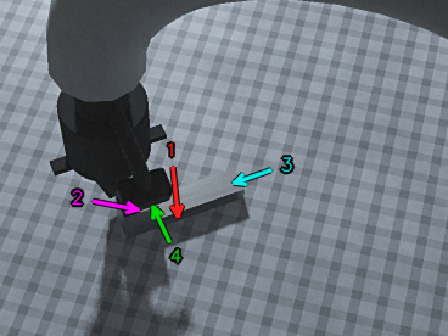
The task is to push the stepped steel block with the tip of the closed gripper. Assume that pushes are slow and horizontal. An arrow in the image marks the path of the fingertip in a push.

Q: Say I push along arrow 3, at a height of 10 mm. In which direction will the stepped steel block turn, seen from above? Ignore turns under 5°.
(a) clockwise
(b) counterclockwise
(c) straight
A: c
